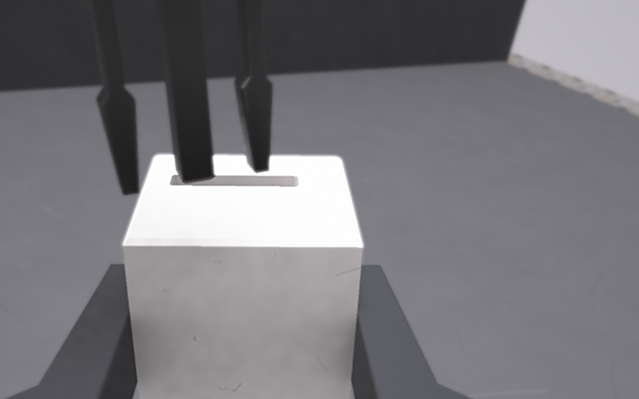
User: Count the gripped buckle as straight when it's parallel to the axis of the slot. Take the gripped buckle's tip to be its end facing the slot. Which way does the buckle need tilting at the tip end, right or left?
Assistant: Left
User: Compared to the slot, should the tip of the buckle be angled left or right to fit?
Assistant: Left.
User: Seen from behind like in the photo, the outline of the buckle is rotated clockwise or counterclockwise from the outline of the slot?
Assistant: counterclockwise
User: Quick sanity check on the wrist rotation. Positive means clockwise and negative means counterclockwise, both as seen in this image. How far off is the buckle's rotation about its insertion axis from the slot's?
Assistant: -18.5°
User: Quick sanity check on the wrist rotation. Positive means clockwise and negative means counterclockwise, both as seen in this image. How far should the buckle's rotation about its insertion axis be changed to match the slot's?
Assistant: 18.5°
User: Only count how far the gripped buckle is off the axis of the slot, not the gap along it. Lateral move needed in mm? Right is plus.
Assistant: 5.5 mm
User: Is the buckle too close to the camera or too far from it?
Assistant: Too close
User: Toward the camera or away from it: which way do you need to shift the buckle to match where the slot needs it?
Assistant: Away
